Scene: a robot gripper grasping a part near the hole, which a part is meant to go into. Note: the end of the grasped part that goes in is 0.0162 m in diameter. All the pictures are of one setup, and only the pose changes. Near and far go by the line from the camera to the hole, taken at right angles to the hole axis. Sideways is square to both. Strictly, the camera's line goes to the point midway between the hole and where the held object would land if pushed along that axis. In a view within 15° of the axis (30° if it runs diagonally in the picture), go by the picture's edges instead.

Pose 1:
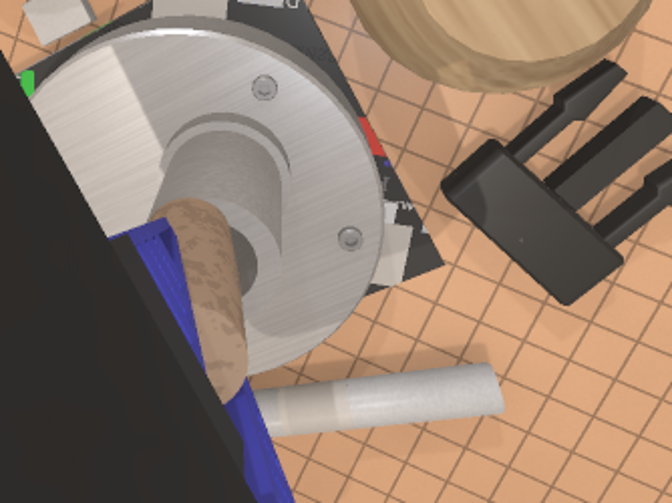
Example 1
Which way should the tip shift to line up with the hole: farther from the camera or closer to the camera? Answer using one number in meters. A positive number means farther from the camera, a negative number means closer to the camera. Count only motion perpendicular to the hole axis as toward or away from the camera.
0.0051
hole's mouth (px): (208, 263)
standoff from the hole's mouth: 0.0009 m

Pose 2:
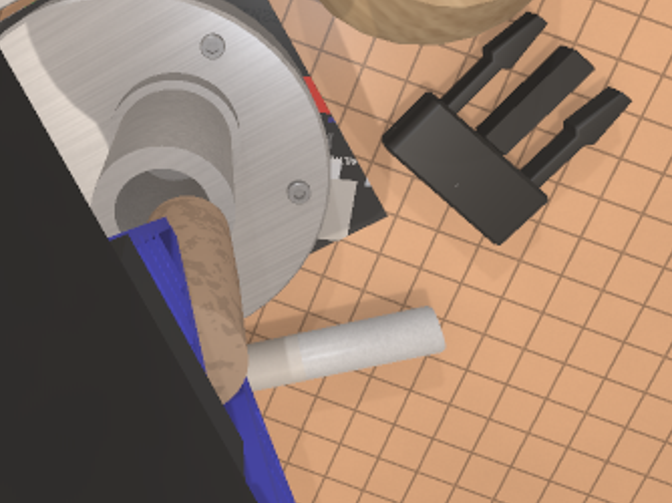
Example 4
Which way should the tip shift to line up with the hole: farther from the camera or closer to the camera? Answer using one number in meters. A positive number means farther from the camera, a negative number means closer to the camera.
-0.0013
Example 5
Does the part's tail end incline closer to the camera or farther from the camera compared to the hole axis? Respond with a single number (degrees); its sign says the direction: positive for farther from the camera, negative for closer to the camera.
0.8
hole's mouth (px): (163, 213)
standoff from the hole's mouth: 0.0031 m

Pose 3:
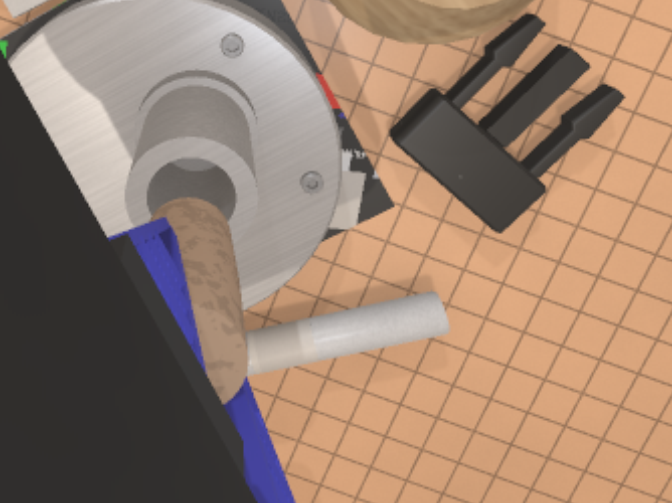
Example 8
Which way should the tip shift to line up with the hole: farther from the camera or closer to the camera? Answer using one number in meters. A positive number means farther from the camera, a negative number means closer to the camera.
0.0000
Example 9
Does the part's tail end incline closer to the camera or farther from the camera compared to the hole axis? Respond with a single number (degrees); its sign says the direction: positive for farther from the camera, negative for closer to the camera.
0.0
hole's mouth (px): (191, 198)
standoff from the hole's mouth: 0.0116 m

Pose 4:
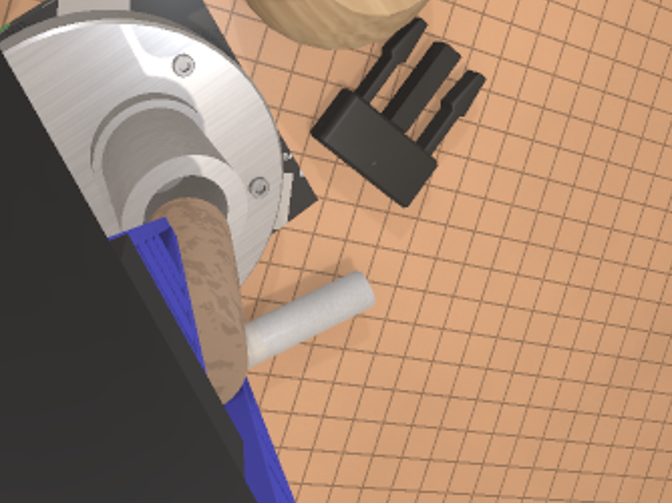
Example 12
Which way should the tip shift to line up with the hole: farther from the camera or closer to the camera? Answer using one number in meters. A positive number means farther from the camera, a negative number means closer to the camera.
0.0049
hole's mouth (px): (186, 216)
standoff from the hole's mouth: 0.0126 m

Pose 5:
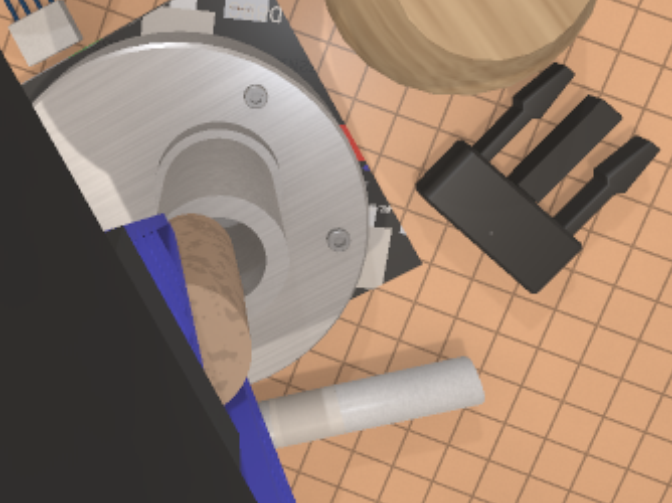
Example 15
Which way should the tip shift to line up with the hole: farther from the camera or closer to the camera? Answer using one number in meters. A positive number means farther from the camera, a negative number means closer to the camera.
0.0040
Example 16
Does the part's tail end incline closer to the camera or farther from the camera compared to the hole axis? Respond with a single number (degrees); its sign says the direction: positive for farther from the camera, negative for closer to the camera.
-6.3
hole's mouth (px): (219, 261)
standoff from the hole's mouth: 0.0046 m

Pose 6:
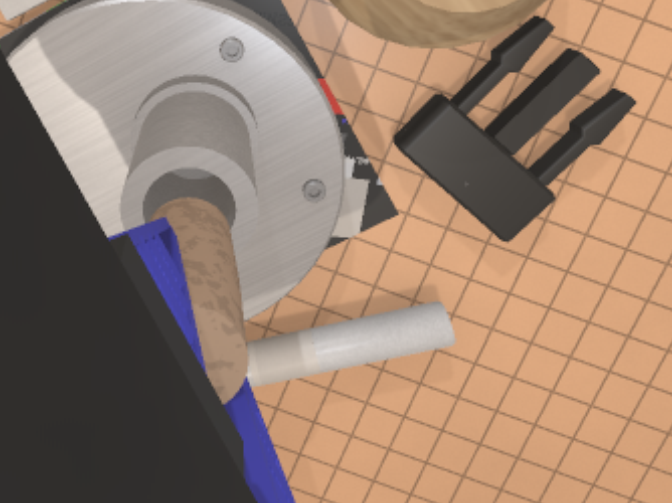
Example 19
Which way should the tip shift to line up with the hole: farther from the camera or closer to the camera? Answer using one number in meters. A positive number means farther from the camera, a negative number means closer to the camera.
-0.0002
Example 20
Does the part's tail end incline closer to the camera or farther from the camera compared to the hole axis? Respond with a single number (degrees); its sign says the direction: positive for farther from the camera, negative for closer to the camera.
-0.1
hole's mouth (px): (189, 210)
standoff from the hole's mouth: 0.0073 m

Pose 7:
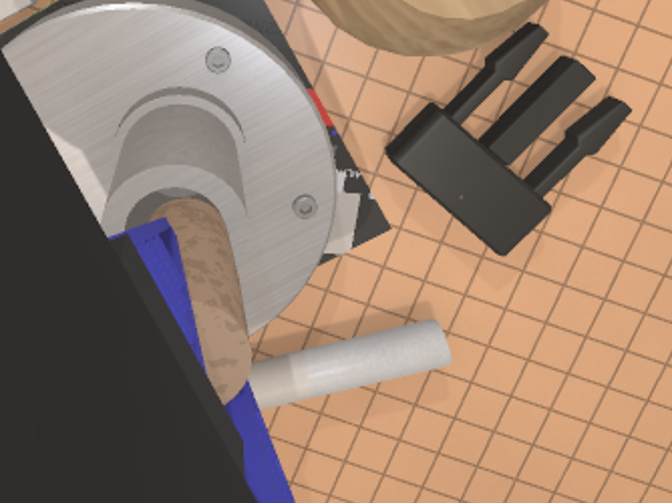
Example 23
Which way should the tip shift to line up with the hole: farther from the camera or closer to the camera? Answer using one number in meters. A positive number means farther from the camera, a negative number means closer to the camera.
-0.0005
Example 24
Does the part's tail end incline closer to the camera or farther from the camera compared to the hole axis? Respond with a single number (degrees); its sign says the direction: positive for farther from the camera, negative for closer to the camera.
0.0
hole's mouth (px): (174, 233)
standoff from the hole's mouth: 0.0002 m

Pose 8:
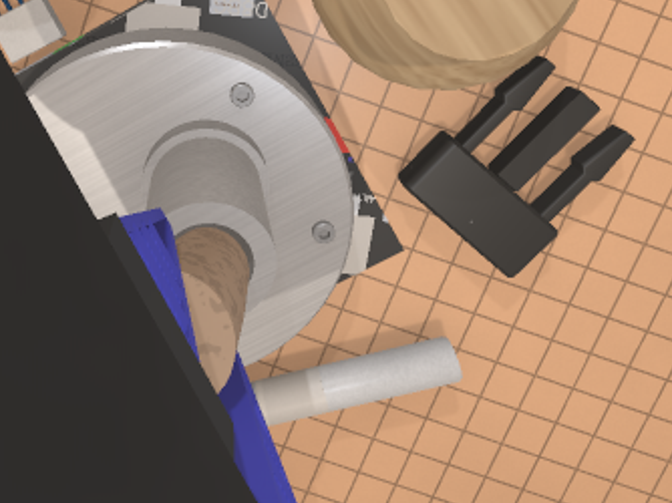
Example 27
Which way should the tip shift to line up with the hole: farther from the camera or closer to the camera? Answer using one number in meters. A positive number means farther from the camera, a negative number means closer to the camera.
0.0032
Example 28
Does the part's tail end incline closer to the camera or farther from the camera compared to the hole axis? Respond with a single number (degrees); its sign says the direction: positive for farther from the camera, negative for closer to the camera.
-18.2
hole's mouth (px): (207, 265)
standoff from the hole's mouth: 0.0058 m
